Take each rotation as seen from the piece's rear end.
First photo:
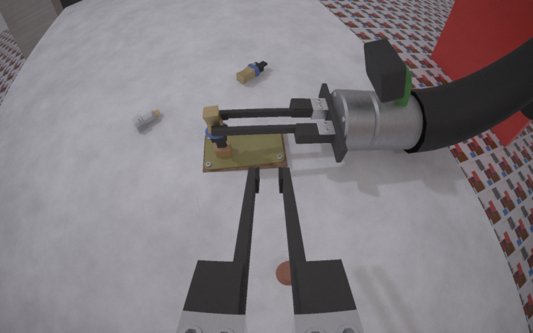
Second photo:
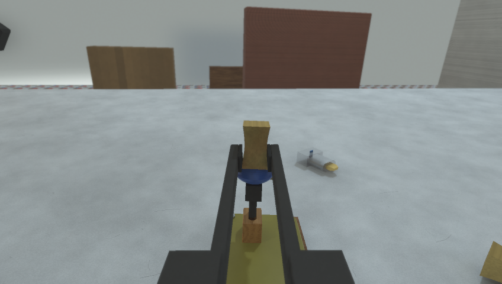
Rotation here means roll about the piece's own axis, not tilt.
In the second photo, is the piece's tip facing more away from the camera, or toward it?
Away
